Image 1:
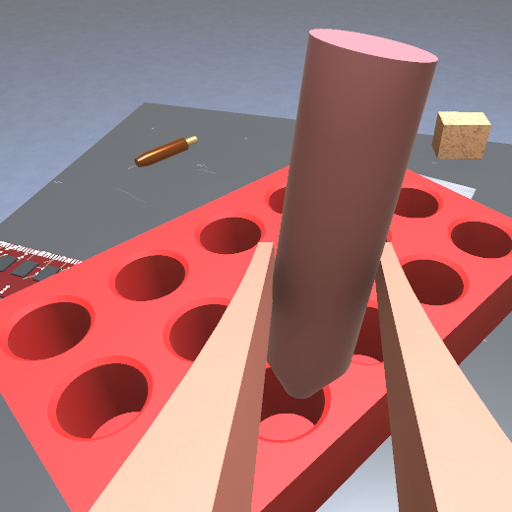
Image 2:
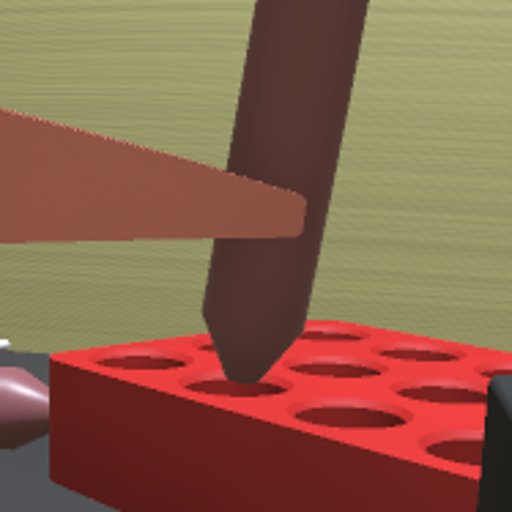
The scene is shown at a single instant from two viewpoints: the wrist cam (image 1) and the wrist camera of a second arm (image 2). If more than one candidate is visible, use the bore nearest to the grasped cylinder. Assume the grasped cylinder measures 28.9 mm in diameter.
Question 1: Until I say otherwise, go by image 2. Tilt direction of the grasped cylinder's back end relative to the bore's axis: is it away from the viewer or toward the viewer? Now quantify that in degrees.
toward, 9°

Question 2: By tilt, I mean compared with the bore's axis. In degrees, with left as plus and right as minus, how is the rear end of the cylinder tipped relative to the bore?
-8°

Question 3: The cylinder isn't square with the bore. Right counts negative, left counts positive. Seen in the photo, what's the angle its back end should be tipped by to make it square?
8°

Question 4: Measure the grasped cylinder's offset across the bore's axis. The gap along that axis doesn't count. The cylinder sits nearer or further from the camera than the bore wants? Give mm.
Nearer, 5.9 mm.

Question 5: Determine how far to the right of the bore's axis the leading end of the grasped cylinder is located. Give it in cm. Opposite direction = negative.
+0.17

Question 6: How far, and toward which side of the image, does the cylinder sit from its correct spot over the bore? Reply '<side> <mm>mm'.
right 1.7mm
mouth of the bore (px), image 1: [281, 396]
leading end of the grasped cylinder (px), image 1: [299, 387]
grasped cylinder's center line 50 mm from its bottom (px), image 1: [325, 266]
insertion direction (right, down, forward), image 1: [-0.02, 0.75, 0.66]
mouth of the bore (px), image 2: [236, 383]
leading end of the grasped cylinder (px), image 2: [242, 376]
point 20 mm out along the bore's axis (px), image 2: [238, 314]
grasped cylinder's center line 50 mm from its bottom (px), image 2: [274, 205]
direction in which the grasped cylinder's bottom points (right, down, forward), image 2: [-0.17, 0.93, 0.34]
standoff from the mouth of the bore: 0.32 cm
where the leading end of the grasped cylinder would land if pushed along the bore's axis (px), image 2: [241, 388]
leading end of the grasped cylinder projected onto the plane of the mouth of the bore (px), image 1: [299, 392]
